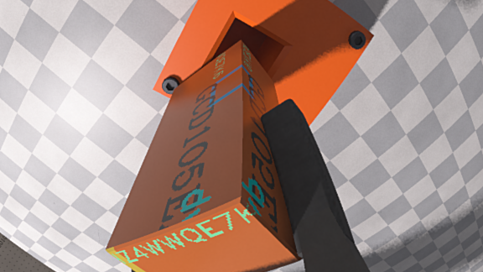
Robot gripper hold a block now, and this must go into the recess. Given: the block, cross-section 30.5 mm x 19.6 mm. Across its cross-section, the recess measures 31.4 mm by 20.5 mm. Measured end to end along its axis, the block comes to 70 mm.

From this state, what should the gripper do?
Swing the block's tail end 3 degrees toward the viewer, pivoting on its tip. Twist it 22 degrees anticlockwise, as seen from its tail end. Shift the block 5.5 mm to the right and 4.8 mm toward the viewer. Then push it straight in.
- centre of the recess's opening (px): [238, 69]
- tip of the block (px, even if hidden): [223, 85]
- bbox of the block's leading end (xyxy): [176, 41, 272, 123]
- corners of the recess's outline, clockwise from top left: [235, 18], [285, 47], [240, 115], [194, 90]
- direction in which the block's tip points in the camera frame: [0.21, -0.50, 0.84]
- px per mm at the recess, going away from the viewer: 2.6
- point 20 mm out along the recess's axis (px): [240, 92]
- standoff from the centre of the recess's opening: 3.2 mm
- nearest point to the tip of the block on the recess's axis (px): [239, 72]
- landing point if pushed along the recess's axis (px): [223, 81]
